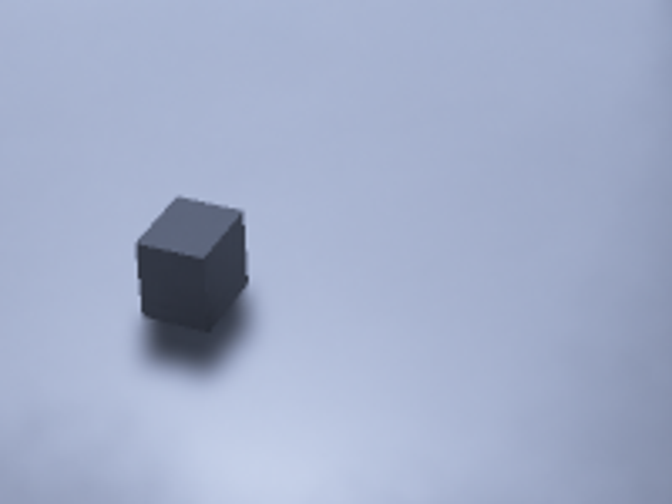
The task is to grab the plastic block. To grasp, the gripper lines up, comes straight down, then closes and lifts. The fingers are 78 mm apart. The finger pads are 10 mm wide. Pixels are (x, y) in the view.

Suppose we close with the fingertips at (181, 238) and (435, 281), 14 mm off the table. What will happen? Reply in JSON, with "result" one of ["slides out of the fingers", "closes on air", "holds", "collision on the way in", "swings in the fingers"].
{"result": "collision on the way in"}
